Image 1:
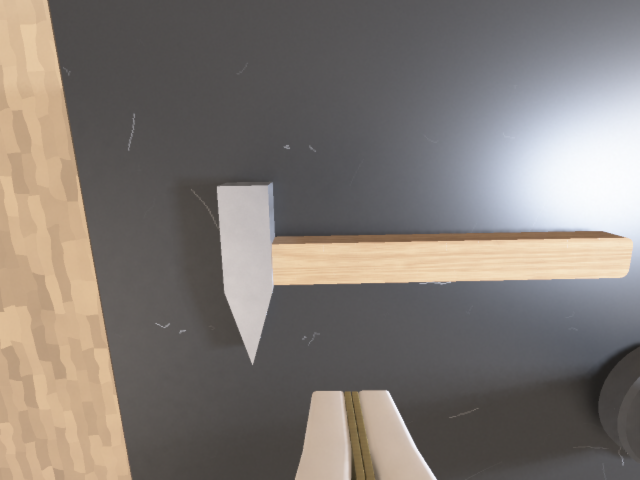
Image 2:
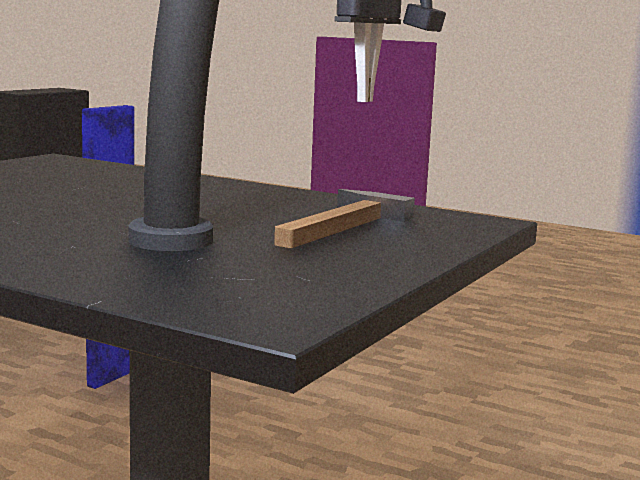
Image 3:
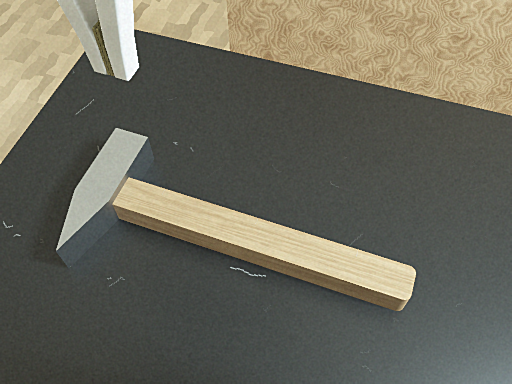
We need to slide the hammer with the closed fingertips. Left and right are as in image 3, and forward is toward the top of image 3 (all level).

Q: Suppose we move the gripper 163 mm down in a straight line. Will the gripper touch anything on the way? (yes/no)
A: yes
